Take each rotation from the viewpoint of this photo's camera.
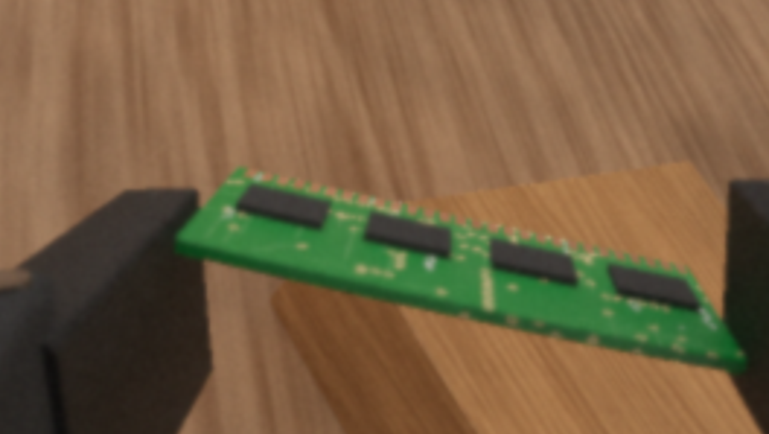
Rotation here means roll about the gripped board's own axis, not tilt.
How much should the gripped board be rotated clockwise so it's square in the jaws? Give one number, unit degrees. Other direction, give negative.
-13.9
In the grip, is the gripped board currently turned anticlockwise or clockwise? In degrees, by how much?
13.9 degrees clockwise
